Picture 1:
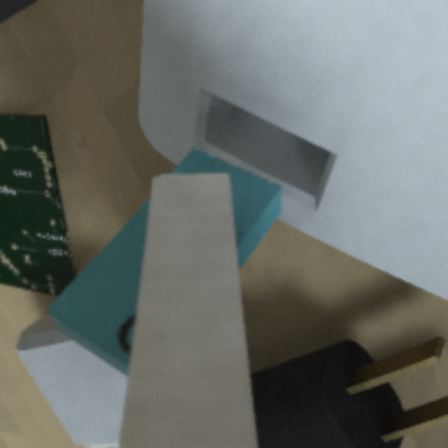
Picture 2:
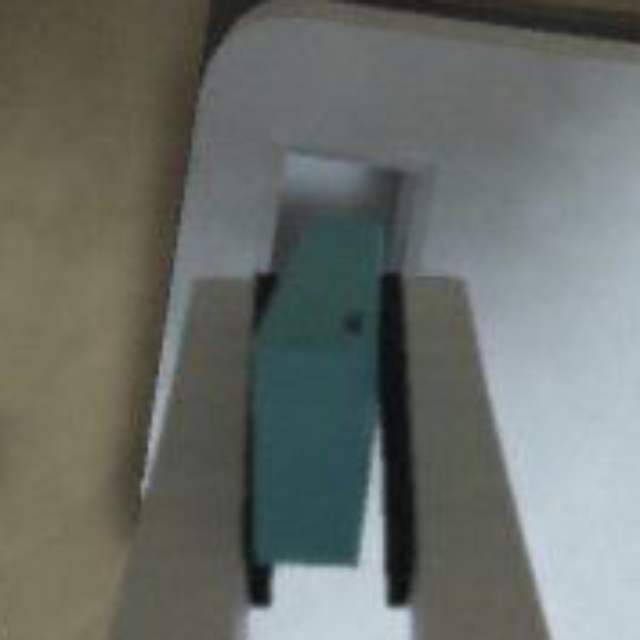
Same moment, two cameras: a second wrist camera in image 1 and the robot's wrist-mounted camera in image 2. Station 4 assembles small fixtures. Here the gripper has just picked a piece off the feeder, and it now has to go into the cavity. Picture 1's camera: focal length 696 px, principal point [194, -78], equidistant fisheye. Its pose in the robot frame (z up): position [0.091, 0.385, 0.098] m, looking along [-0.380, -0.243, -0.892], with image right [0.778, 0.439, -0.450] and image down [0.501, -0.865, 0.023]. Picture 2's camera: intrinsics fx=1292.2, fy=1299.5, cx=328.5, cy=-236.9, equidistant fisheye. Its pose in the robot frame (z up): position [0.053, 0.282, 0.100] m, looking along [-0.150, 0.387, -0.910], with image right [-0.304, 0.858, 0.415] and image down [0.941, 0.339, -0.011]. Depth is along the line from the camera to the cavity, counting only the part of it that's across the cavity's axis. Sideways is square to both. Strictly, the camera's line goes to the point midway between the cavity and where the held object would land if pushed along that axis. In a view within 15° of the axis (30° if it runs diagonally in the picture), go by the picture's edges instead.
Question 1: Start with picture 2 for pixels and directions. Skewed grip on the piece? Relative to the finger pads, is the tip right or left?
right
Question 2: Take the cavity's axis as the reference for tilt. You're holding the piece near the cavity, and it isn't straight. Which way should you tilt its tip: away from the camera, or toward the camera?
toward
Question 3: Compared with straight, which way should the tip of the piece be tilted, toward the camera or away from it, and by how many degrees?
Toward the camera, 2.6°
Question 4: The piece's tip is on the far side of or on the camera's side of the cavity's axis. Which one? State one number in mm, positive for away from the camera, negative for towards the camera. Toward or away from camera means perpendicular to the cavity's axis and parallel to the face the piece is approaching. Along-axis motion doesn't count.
0
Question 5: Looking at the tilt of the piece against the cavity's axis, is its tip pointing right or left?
right
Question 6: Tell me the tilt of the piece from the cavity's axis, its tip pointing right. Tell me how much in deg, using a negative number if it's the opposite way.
4.6
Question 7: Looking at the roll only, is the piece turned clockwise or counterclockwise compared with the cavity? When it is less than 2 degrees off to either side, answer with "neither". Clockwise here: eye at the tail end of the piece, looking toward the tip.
counterclockwise
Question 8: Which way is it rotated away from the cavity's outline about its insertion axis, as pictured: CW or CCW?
CCW
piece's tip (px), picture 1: [238, 178]
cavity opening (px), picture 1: [259, 151]
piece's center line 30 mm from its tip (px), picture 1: [104, 339]
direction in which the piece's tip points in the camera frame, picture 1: [0.57, -0.47, 0.67]
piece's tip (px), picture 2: [345, 305]
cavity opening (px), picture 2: [335, 277]
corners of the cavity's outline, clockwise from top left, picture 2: [286, 156], [421, 176], [383, 391], [252, 372]
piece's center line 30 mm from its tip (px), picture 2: [309, 449]
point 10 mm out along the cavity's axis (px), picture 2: [336, 316]
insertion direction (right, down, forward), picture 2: [0.00, 0.08, 1.00]
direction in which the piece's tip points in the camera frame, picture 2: [0.08, 0.13, 0.99]
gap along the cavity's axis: 7 mm
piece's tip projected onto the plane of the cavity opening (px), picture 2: [344, 280]
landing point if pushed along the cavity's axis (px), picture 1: [261, 148]
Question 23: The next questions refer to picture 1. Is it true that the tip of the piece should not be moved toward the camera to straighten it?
Yes
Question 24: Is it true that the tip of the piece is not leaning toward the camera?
No
